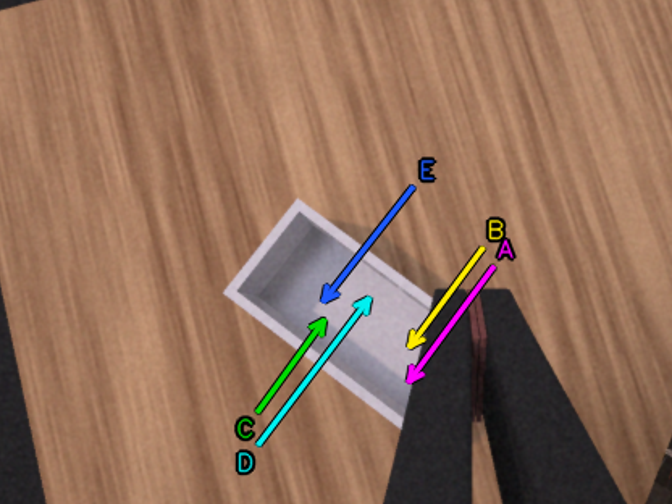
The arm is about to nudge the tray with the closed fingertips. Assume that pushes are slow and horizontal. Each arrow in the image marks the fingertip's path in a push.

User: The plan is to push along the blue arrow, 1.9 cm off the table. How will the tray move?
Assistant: It slides, and turns counterclockwise by about 40° (seen from above).

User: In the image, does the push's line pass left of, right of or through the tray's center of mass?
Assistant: Left of it

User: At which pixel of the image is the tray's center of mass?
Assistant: (358, 316)

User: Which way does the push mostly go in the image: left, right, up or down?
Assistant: down

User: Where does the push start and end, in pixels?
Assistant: From (412, 187) to (324, 300)
